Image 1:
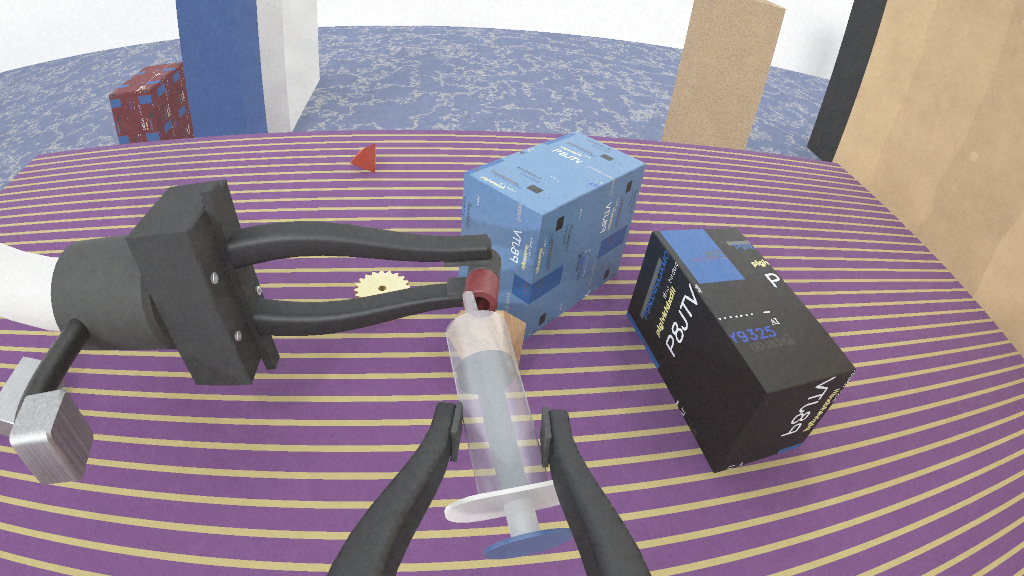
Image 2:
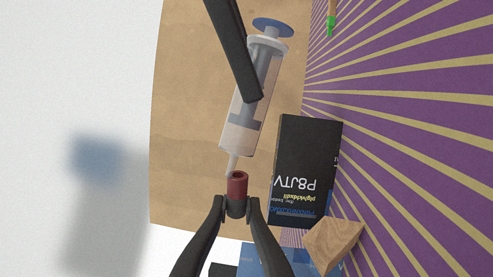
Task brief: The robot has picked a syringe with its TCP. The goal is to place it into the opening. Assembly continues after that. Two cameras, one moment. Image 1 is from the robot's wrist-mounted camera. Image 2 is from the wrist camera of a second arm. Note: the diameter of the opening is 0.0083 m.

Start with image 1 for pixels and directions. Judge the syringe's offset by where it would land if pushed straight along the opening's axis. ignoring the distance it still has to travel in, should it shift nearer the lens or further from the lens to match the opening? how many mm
further from the lens, 5 mm

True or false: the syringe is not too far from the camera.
True

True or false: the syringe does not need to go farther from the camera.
False

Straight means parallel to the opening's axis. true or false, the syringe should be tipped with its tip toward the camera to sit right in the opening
false

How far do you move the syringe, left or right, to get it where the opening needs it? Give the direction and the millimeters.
5 mm right

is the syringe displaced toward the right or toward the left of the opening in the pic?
toward the left

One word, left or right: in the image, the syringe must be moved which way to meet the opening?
right

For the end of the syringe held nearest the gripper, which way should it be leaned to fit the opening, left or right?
left

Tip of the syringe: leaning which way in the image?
Left
